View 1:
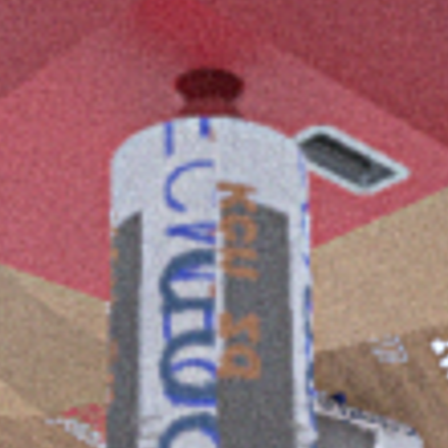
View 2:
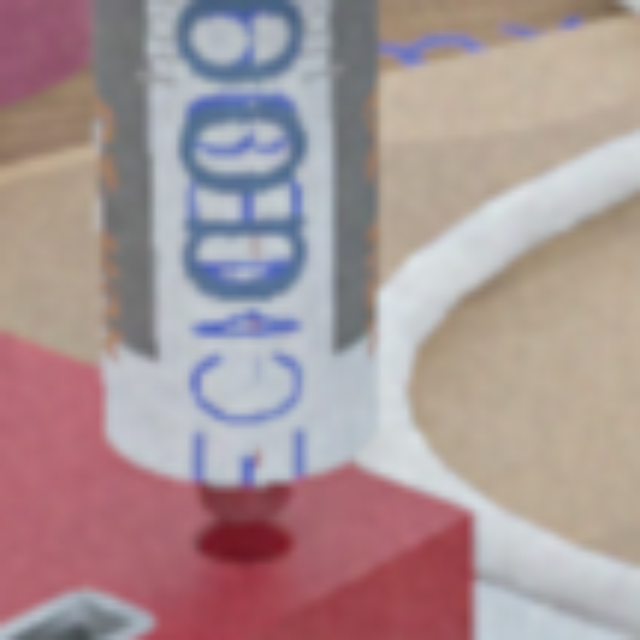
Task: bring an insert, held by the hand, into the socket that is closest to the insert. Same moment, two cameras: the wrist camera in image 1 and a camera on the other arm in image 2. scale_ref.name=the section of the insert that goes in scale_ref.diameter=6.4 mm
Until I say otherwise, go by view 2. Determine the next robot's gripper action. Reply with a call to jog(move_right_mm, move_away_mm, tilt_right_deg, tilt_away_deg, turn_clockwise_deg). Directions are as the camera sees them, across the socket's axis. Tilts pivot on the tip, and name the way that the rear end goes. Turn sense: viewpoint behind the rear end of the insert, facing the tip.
jog(0.0, 0.0, 0, 0, 0)
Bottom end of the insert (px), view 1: [209, 116]
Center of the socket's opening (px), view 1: [209, 89]
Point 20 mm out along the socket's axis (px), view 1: [210, 278]
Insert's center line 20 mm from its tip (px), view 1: [210, 308]
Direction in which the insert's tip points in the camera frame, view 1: [-0.03, -0.94, 0.34]
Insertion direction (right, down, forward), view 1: [-0.03, -0.94, 0.34]
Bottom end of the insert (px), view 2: [244, 500]
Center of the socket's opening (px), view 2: [245, 539]
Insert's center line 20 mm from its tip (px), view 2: [238, 226]
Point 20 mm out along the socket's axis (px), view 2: [239, 267]
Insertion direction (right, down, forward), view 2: [0.02, 0.91, 0.42]
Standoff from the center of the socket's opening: 2.9 mm
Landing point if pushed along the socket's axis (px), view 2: [245, 539]
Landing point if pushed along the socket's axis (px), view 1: [209, 89]
